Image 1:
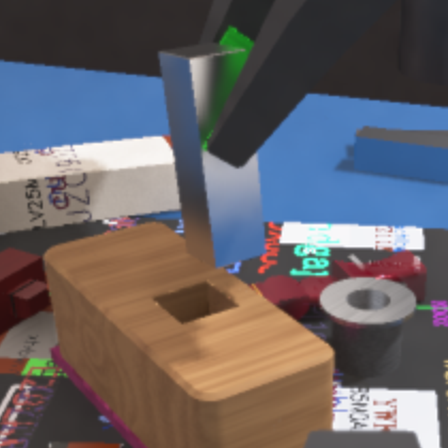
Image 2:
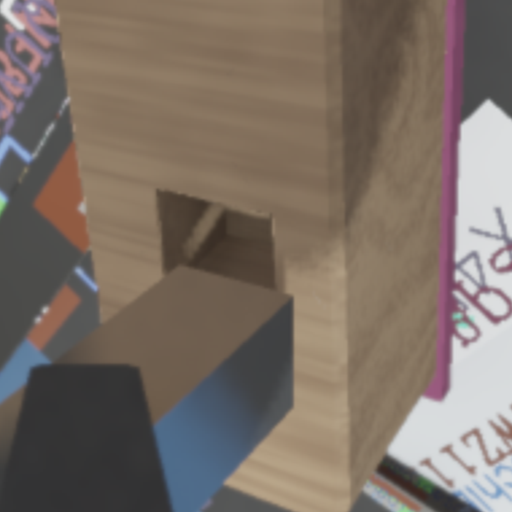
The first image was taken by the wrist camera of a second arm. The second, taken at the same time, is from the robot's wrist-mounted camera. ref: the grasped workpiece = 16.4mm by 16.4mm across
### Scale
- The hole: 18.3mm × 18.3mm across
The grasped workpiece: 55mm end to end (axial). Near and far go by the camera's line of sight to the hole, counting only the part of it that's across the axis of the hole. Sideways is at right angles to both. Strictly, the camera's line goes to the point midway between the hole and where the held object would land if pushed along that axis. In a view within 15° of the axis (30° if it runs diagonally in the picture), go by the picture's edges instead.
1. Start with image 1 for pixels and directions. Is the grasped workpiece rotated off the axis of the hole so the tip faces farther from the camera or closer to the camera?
closer
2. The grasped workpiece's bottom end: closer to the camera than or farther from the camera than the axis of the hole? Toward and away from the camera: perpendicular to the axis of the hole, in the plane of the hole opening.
farther
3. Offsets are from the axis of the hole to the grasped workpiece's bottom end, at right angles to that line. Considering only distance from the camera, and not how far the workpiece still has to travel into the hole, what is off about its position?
It is too far from the camera
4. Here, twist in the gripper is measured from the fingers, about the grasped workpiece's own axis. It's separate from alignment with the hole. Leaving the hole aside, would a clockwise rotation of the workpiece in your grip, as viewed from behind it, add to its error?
No
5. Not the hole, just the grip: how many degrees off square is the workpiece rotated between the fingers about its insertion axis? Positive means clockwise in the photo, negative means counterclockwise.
-10°
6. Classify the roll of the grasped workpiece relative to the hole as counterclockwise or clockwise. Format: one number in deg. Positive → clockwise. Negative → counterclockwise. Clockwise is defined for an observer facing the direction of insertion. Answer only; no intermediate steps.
-1
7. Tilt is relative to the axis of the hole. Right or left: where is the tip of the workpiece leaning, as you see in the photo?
right
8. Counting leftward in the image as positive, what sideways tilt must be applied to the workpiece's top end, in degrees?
-4°
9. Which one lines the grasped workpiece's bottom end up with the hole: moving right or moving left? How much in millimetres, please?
left, 9.7 mm
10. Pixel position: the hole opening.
(195, 301)
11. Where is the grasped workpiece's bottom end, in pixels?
(226, 254)
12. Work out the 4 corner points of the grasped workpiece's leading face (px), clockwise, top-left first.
(187, 254), (236, 240), (266, 254), (216, 269)
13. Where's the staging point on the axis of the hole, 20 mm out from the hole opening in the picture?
(190, 237)
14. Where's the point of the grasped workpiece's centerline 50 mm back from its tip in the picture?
(204, 70)
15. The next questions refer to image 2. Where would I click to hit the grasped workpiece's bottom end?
(237, 334)
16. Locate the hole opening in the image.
(215, 257)
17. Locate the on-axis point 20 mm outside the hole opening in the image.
(138, 336)
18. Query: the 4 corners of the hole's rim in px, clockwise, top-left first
(154, 189), (270, 216), (276, 327), (166, 294)
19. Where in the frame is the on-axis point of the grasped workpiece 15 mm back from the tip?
(174, 391)
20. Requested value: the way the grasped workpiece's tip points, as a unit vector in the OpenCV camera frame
[0.59, -0.35, 0.72]
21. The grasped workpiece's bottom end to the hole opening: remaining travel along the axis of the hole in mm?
12.6 mm
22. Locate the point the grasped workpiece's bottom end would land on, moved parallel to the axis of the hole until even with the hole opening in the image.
(281, 283)
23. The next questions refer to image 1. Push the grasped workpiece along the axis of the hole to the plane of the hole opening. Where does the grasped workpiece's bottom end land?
(228, 293)
